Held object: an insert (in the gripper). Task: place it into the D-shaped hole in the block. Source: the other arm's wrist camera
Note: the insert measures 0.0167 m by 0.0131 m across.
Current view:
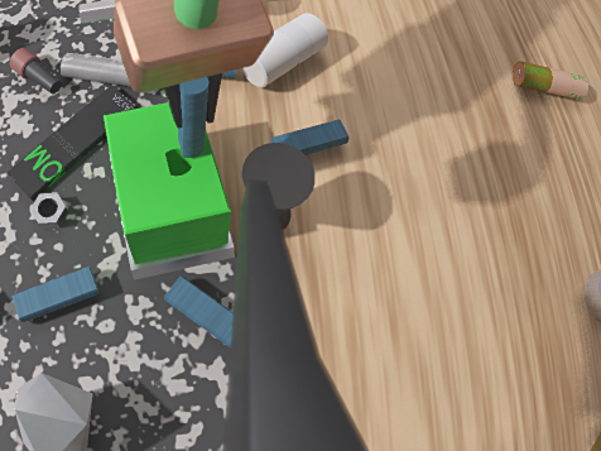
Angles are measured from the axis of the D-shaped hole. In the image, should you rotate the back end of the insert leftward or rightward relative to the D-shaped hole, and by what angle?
Leftward, 3.0°
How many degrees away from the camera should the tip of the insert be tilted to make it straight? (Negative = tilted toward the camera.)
4.1°
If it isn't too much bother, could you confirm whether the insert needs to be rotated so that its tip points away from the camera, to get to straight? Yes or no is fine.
Yes
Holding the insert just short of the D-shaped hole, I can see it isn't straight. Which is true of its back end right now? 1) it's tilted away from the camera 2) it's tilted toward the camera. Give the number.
1
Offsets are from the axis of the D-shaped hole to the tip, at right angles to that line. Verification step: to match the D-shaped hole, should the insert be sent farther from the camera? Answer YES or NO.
NO
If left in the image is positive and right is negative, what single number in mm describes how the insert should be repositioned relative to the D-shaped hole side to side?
+7 mm
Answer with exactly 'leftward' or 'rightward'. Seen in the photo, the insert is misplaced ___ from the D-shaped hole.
rightward
